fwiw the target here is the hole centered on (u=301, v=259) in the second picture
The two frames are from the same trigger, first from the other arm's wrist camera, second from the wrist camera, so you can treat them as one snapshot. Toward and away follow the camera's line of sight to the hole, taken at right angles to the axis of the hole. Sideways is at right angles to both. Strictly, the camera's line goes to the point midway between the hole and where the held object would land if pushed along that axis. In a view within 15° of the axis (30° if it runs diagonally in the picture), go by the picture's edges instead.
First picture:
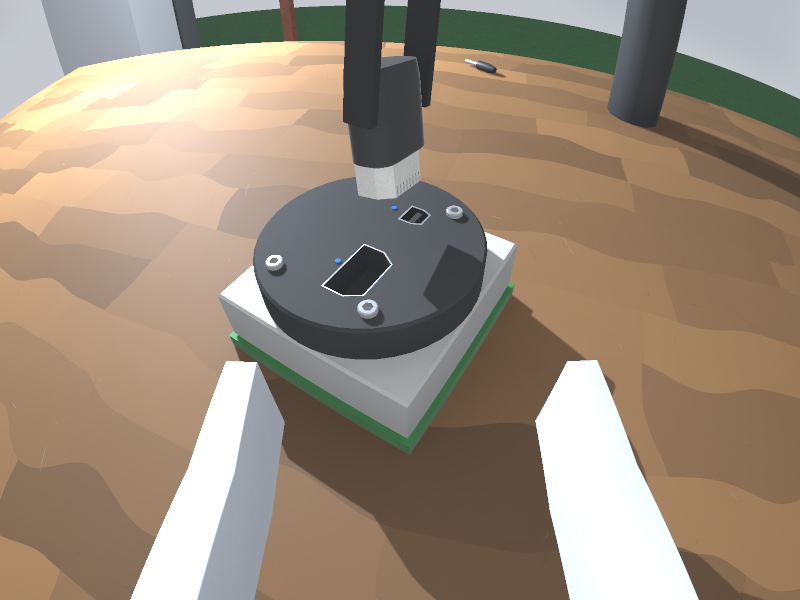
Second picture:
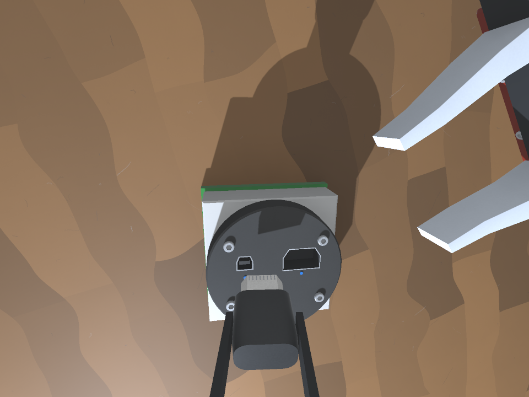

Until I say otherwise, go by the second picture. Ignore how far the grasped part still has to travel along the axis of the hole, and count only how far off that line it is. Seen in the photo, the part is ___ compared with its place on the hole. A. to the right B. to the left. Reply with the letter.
B

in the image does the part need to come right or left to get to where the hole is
right

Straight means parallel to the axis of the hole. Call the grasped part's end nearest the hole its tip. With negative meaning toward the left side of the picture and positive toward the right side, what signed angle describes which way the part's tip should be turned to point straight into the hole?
-8°

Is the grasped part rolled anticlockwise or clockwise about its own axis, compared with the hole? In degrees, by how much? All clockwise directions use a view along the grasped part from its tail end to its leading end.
0°

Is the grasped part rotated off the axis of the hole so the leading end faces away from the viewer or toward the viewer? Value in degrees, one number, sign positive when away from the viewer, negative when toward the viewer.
-5

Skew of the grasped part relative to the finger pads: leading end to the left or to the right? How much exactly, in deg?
Left, 3°
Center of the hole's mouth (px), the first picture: [360, 271]
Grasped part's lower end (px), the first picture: [393, 186]
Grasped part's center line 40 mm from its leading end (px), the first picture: [381, 69]
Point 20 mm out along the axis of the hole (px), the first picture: [355, 222]
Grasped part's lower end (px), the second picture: [261, 284]
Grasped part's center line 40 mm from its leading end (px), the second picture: [265, 352]
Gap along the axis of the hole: 15.9 mm
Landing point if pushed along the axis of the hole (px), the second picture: [257, 269]
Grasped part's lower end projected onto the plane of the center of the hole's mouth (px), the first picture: [394, 223]
